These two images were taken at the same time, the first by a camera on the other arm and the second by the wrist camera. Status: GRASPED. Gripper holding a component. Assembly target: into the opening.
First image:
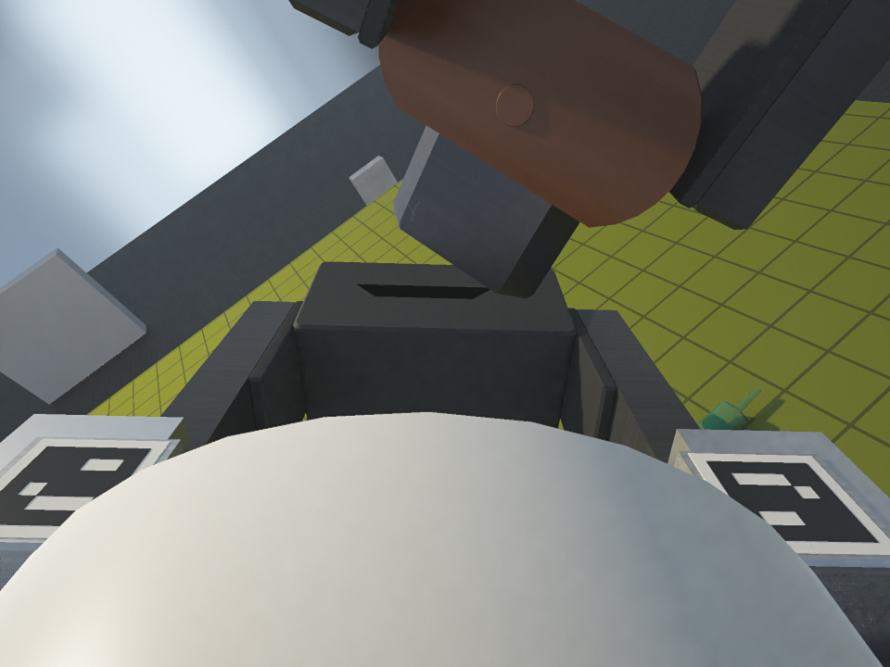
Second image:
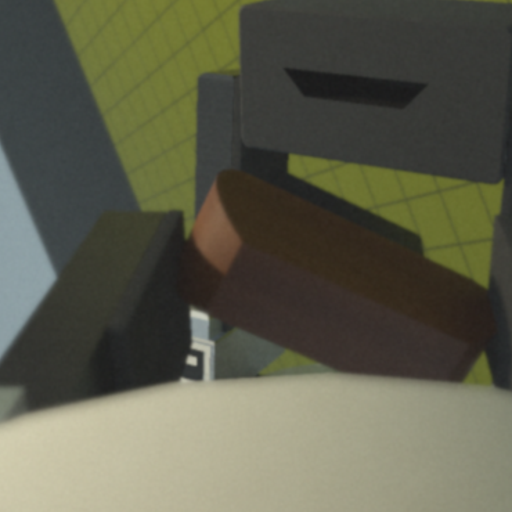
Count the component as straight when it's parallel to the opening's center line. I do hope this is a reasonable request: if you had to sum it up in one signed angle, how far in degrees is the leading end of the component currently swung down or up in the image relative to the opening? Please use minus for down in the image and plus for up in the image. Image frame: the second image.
+2°

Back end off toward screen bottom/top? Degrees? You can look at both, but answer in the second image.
Toward screen bottom, 2°

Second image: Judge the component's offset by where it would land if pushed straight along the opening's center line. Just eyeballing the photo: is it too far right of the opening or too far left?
It's too far right.

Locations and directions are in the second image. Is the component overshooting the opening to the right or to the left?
right

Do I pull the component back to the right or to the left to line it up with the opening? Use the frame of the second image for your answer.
left

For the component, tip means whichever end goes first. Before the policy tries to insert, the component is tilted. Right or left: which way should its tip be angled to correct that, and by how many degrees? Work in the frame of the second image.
Right, 23 degrees

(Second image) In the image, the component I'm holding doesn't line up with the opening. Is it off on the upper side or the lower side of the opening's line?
lower

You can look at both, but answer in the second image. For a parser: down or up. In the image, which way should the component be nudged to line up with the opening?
up

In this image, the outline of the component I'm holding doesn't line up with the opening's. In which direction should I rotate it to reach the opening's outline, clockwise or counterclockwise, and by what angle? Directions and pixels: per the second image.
Counterclockwise, 26°.

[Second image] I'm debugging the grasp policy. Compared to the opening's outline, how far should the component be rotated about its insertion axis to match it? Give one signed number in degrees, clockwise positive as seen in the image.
-26°

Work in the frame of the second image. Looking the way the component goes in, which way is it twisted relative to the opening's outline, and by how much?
Clockwise, 26°
